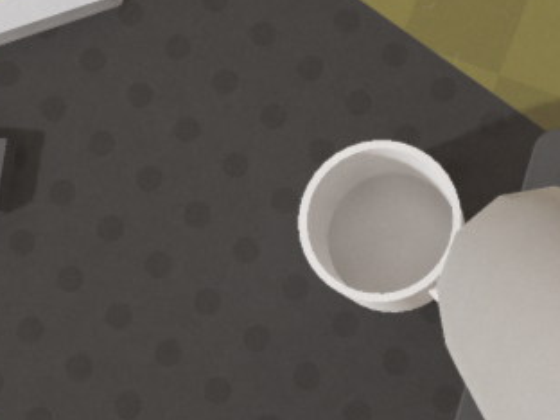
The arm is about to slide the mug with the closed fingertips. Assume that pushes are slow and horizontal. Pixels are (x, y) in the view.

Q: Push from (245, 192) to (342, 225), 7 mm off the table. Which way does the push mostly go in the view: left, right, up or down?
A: right

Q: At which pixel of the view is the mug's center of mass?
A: (396, 240)

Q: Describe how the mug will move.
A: It slides along with almost no turn.
